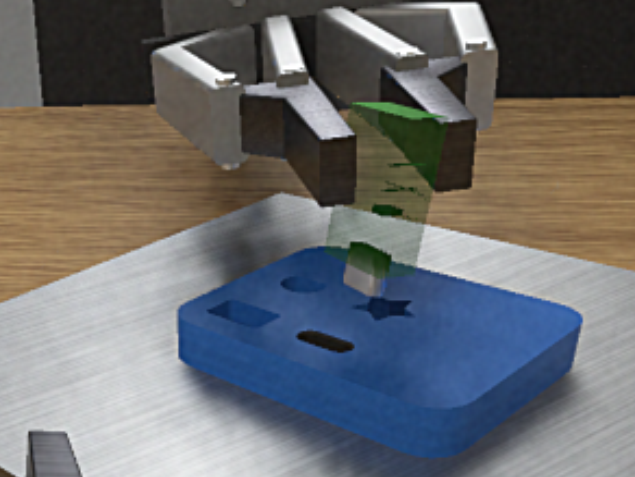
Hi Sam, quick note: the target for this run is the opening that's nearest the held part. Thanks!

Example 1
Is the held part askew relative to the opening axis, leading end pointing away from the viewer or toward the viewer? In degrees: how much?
Toward, 5 deg
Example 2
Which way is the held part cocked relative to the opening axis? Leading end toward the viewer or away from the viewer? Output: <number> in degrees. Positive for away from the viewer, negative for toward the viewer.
-5
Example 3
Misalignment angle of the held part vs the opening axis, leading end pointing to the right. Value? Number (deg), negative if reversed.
-6
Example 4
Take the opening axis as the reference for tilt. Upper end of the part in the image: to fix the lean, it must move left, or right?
left
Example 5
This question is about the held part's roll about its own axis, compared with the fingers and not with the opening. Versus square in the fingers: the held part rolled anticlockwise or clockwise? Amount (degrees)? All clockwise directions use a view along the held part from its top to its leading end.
Anticlockwise, 25 deg
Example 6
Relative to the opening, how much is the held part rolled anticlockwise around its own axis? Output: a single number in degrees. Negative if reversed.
-19
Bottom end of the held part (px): [362, 288]
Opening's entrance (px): [324, 341]
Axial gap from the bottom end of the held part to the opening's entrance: 11.9 mm
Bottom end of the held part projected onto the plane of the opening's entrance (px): [358, 340]
